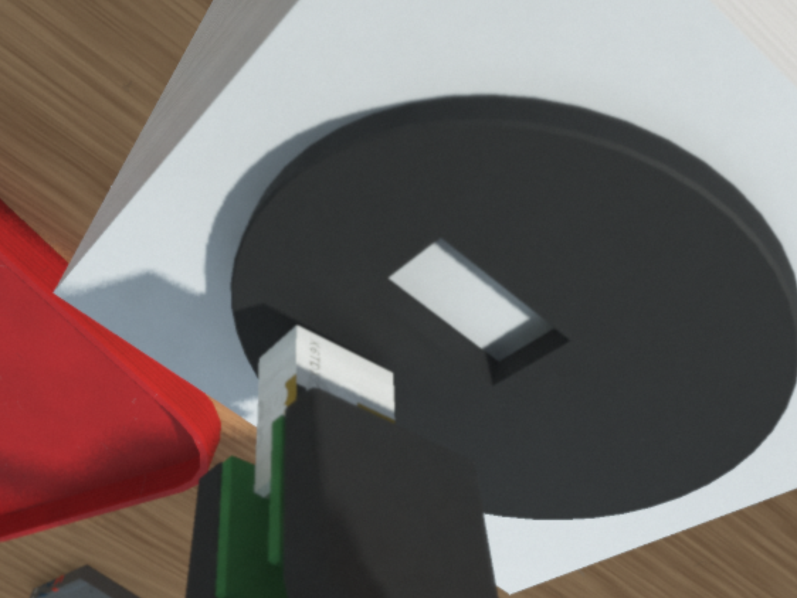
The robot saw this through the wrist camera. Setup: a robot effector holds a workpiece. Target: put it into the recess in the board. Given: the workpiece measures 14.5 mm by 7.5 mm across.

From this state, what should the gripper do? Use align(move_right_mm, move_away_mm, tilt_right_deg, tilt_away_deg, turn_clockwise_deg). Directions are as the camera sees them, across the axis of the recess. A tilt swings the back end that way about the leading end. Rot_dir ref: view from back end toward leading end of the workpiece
align(14.3, -11.4, -15, 1, -2)
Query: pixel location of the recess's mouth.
(468, 316)
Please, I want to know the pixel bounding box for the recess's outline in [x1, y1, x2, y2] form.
[368, 238, 570, 386]
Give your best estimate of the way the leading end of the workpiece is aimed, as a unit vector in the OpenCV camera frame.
[0.01, -0.85, 0.53]
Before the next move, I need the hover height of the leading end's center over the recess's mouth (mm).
3
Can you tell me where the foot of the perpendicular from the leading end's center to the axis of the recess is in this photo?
(463, 335)
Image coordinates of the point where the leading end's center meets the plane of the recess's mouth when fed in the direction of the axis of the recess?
(332, 343)
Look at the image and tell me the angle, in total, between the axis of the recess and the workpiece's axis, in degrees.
15
